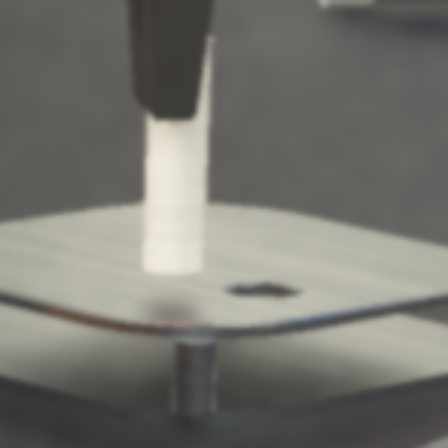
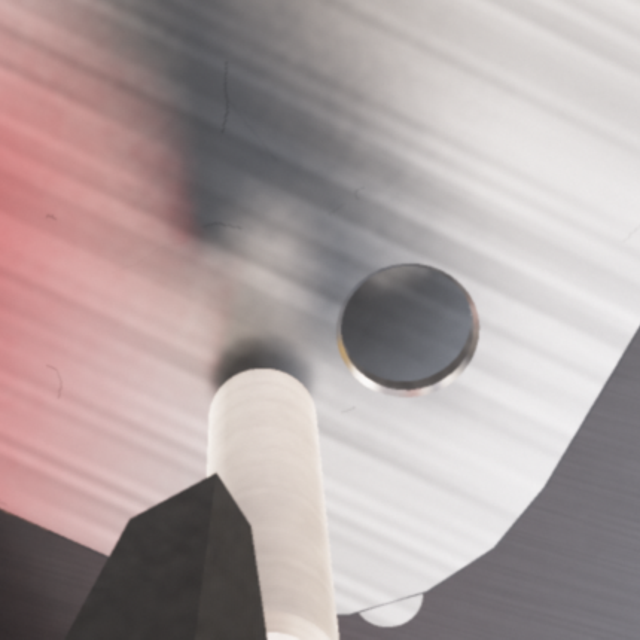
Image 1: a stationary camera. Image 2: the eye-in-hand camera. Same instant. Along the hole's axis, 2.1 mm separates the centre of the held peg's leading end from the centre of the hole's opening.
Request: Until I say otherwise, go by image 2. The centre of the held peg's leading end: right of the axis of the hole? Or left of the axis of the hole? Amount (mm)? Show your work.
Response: Tip at (262, 413), hole at (407, 330)
Gap along the axis ≈ 2.1 mm
Pushed straight in, it lands at (262, 400)
Its miss has a component of 153.8 px left
Scale that way ≈ 14.52 px/mm
Offset = 153.8 / 14.52 = 10.6 mm
=> Left, 10.6 mm
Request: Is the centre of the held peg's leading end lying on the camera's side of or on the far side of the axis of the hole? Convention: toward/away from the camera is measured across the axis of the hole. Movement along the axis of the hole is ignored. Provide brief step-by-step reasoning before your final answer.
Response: Image 2: tip at (262, 413), hole at (407, 330)
Image 1: tip at (172, 274), hole at (263, 290)
Let g be the gap along the axis, d the offset away from image 2's camera, and s the offset to the right in image 2
s ≈ -10.6 mm
In image 2 it looks 3.1 mm out along the axis: 0.4 g + 0.91 d + 0.11 s = 3.1
In image 1 it looks 1.7 mm out along the axis: 0.98 g - 0.21 d - 0.04 s = 1.7
Solving: g = 2.1 mm, d = 3.8 mm
=> Far side
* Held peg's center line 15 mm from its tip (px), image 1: (177, 154)
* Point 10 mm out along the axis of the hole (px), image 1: (266, 211)
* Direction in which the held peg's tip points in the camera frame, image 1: [-0.06, 0.99, 0.12]
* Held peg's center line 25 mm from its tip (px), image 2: (268, 623)
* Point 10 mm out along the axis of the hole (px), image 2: (423, 393)
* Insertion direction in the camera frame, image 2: [0.00, -0.24, 0.97]
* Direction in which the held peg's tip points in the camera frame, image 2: [0.00, -0.24, 0.97]
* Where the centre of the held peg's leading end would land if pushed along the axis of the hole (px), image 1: (172, 290)
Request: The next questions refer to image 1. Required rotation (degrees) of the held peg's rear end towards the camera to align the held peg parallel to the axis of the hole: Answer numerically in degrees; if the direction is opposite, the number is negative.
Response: 0
